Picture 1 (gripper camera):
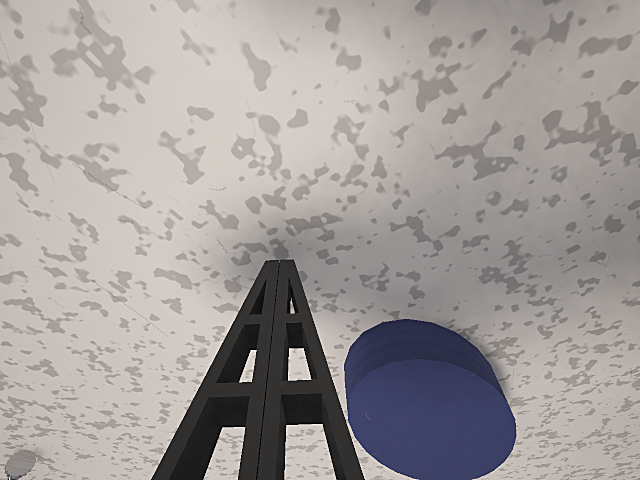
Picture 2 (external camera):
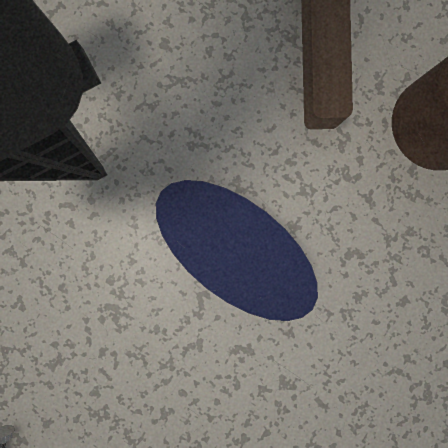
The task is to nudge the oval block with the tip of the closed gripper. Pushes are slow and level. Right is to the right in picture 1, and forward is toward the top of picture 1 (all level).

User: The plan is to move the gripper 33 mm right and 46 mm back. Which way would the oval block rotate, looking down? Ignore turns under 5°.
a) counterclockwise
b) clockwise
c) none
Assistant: c

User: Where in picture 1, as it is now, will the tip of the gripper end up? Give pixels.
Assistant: (378, 357)
